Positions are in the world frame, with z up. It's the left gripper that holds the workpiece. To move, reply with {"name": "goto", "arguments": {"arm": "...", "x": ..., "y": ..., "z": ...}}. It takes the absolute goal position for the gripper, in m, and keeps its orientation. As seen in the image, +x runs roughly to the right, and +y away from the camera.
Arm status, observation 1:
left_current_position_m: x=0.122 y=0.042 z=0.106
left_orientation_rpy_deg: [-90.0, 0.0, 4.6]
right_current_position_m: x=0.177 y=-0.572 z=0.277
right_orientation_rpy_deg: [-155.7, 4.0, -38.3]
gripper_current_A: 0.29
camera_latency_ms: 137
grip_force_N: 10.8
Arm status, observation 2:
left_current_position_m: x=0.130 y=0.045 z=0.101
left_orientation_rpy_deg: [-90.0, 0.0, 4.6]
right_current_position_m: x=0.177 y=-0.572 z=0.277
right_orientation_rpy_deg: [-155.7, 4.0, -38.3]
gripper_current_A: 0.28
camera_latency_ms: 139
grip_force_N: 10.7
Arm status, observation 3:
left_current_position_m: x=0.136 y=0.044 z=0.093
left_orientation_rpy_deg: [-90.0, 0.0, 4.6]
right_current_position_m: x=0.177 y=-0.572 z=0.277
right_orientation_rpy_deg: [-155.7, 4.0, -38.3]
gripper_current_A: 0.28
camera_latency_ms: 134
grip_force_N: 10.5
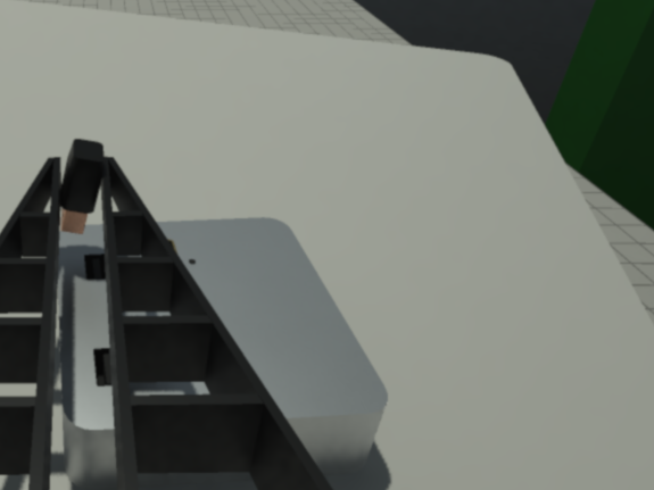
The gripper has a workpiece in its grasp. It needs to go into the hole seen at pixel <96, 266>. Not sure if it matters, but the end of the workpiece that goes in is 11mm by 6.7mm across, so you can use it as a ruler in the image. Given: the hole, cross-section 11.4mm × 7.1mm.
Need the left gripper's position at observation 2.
x=0.130 y=0.045 z=0.101
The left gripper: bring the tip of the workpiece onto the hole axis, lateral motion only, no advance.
{"name": "goto", "arguments": {"arm": "left", "x": 0.144, "y": 0.038, "z": 0.093}}
